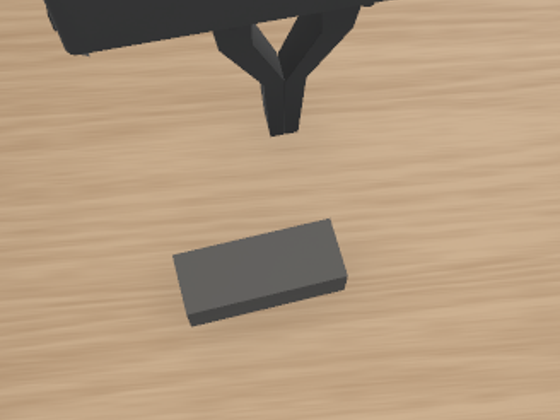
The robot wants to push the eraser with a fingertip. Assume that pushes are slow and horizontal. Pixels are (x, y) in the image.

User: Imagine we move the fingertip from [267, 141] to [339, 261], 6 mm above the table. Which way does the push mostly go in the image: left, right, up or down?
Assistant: down

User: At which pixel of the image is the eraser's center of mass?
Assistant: [260, 272]

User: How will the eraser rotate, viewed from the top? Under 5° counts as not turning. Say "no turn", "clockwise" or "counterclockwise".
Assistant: clockwise
